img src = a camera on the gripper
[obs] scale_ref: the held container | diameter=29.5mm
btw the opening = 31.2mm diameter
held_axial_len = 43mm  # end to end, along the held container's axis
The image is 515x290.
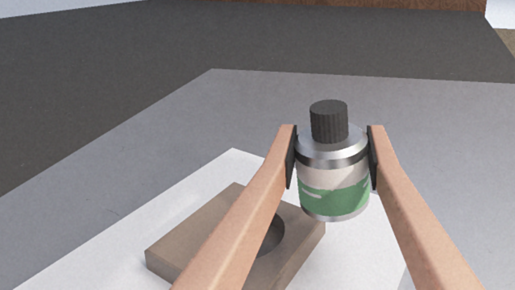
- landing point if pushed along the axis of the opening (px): [334, 243]
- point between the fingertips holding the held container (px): [331, 137]
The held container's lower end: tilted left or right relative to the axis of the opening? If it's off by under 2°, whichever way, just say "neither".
right
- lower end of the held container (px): [334, 200]
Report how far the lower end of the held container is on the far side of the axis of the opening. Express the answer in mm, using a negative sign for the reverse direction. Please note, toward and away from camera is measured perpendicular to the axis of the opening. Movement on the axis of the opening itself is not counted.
-11.9
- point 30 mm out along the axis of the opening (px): [246, 174]
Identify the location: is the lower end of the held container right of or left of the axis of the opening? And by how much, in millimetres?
36.9 mm right
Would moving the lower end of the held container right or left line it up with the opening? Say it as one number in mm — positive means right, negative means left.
-36.9
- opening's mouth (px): [250, 231]
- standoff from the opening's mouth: 22.1 mm
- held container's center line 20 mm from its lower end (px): [331, 158]
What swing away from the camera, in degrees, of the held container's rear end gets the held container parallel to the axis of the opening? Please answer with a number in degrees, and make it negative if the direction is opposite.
-1
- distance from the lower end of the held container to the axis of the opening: 38.7 mm
